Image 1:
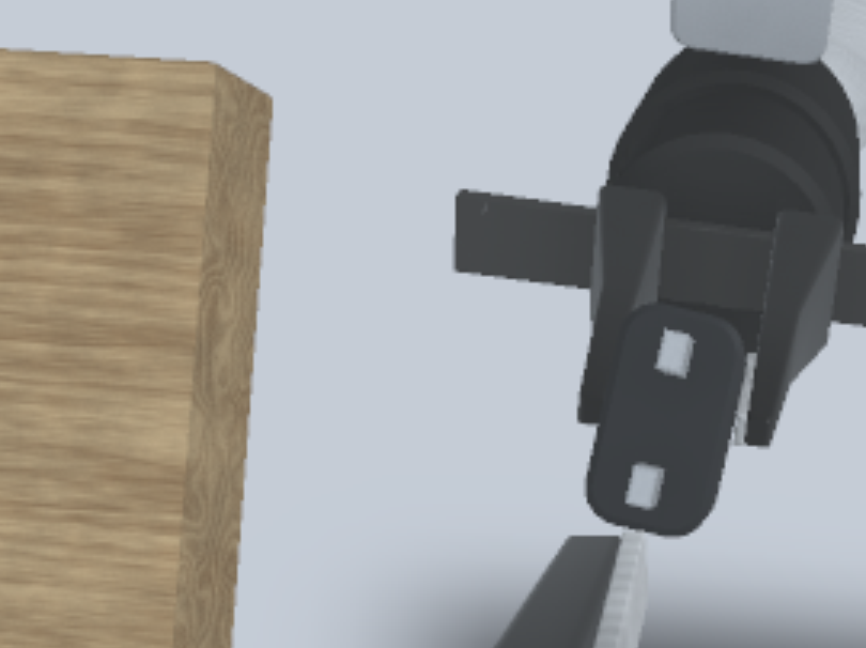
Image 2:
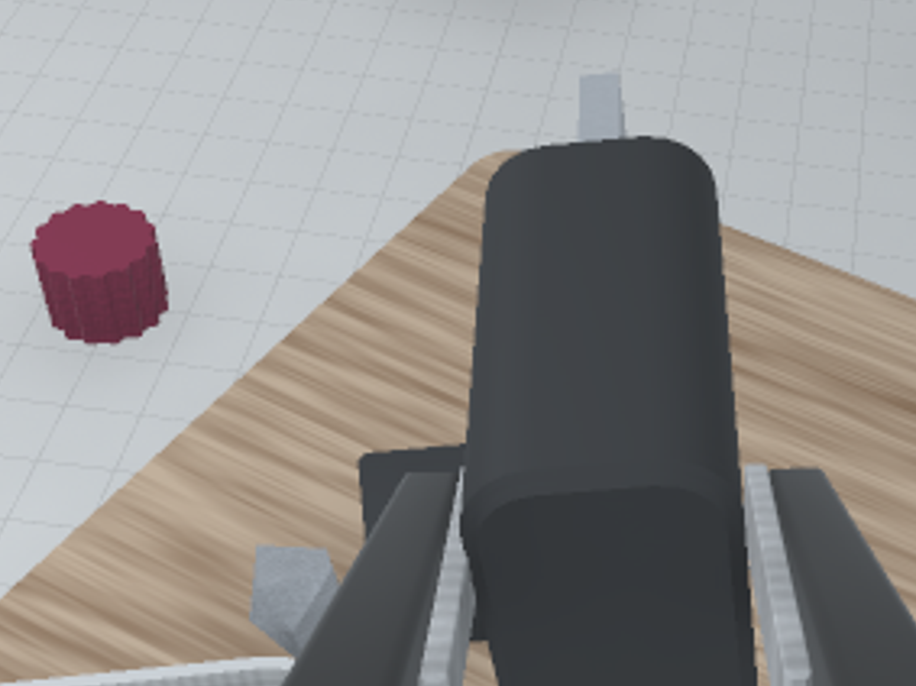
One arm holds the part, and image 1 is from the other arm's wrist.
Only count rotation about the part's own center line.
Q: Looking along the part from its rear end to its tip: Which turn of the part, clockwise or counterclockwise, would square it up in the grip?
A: Clockwise
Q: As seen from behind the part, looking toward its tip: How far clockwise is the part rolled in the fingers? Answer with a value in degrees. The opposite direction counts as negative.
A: -5.9
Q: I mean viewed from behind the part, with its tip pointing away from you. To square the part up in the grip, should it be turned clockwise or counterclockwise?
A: Clockwise
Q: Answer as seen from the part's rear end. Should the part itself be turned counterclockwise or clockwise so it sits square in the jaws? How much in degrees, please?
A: 5.9° clockwise
